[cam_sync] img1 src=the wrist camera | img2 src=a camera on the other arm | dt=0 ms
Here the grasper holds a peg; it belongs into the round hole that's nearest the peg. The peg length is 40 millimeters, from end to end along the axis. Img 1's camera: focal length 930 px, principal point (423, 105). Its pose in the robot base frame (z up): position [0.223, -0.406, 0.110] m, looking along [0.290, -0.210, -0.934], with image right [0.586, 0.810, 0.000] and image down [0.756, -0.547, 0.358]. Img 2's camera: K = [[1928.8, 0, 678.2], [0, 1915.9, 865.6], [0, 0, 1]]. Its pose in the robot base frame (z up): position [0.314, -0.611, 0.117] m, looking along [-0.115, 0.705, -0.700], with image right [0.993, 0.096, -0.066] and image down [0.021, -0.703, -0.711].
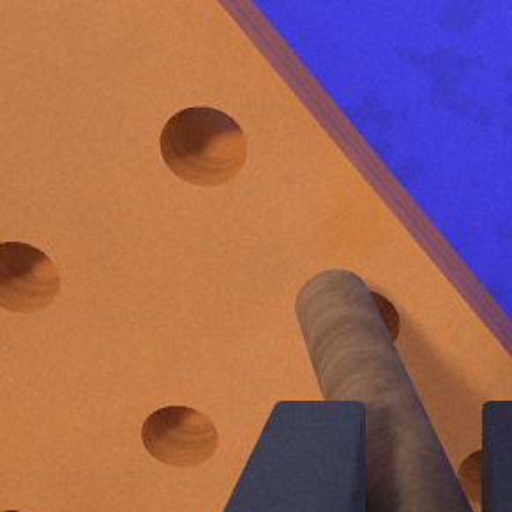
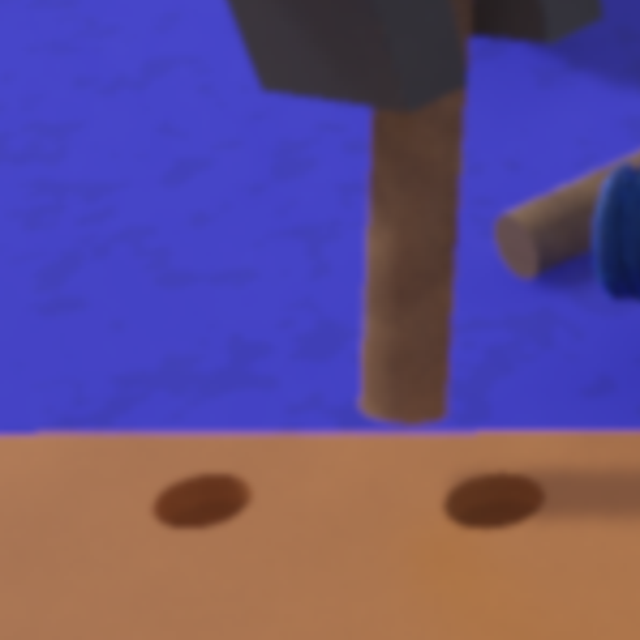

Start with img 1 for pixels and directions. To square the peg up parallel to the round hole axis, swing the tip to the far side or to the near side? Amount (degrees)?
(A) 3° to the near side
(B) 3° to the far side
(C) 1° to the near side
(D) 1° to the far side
A
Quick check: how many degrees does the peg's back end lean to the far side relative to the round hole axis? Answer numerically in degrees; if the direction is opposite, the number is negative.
-3
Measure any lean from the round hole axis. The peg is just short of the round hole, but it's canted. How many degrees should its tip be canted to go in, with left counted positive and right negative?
-17°
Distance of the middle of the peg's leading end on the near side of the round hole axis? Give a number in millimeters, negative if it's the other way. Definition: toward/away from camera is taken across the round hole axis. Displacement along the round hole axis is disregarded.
8.2
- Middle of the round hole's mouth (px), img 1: (359, 324)
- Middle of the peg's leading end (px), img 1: (332, 302)
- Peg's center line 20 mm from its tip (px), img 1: (375, 412)
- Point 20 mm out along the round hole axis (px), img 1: (347, 433)
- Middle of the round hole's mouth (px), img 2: (493, 500)
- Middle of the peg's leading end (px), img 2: (403, 411)
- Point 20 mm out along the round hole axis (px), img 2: (465, 318)
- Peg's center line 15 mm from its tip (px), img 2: (411, 257)
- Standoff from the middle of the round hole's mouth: 8.4 mm
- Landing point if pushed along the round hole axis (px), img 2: (417, 483)
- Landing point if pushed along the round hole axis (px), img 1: (338, 264)
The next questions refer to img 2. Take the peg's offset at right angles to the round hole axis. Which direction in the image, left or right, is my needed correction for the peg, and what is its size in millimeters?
Right, 7.2 mm
